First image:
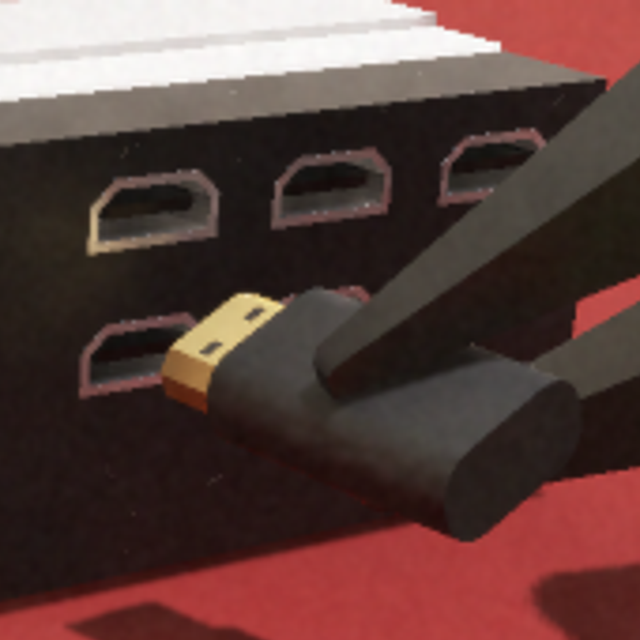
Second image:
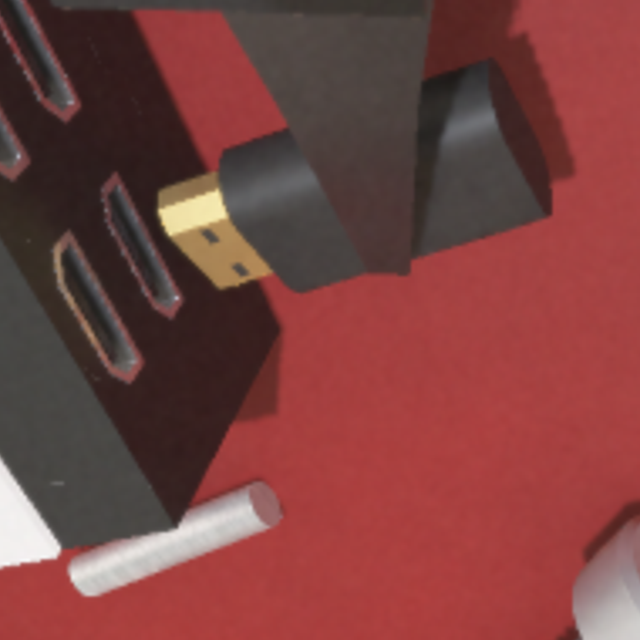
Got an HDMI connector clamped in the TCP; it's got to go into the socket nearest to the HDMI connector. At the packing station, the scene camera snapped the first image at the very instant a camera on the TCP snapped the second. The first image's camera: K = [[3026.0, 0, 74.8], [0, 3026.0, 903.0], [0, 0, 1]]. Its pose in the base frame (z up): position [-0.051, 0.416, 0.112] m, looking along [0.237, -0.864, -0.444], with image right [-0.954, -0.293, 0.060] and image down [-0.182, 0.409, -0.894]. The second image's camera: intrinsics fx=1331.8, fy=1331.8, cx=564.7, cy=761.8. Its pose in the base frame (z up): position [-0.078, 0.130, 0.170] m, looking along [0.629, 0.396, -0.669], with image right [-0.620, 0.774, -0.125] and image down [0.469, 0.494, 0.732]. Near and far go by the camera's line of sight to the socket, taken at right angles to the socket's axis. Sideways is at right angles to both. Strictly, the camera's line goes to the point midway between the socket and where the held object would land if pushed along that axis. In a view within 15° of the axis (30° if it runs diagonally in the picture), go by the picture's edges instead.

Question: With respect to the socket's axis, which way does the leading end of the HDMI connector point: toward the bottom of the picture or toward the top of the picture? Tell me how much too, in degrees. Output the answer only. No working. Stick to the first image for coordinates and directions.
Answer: 0 degrees
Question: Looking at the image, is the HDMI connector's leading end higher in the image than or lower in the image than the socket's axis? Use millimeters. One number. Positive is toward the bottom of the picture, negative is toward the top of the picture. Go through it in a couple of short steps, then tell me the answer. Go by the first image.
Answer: Leading end at [208, 337], socket at [144, 352]
Gap along the axis ≈ 9.0 mm
Pushed straight in, it lands at [151, 314]
Its miss has a component of 37.6 px toward the top of the picture
Scale that way ≈ 9.99 px/mm
Offset = 37.6 / 9.99 = 3.8 mm
Answer: -3.8
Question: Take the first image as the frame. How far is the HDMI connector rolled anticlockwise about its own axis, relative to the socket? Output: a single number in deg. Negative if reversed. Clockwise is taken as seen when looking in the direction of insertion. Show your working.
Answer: Across its leading end, its midline runs from [159, 376] to [256, 298]
Matched to the socket, that would run from [156, 347] to [258, 327]
So it's rolled about 26° anticlockwise
Answer: 26
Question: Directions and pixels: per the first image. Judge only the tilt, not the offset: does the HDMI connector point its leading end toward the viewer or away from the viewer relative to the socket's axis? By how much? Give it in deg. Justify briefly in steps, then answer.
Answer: If it were straight, the HDMI connector would be seen about 44° from end-on
It's seen about 47° from end-on
Its tail end leans 47 - 44 = 3° away from the viewer, so its leading end points toward the viewer
Answer: 3 degrees toward
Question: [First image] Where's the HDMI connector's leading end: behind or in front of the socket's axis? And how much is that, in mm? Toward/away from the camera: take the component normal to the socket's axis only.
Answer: 1.1 mm in front
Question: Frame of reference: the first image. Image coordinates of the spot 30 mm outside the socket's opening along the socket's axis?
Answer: [344, 434]
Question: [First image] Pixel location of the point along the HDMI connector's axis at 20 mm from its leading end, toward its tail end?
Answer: [351, 395]
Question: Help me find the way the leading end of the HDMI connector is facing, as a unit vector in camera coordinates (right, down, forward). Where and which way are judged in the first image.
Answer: [-0.65, -0.40, 0.64]
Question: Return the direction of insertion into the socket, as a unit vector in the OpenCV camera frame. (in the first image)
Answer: [-0.62, -0.38, 0.69]
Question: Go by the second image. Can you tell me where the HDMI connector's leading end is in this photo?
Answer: [194, 247]
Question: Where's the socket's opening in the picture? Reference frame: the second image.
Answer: [140, 251]
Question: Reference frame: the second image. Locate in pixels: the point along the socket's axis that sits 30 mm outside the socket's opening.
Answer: [369, 195]
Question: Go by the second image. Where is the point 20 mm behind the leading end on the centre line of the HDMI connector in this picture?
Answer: [348, 197]
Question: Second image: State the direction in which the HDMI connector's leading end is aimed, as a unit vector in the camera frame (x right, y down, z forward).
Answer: [-0.94, 0.16, 0.31]
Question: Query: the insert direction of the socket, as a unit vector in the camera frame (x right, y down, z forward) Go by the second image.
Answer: [-0.95, 0.10, 0.29]
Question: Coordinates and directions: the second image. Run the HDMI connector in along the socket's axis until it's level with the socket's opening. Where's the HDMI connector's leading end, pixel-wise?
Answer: [127, 263]
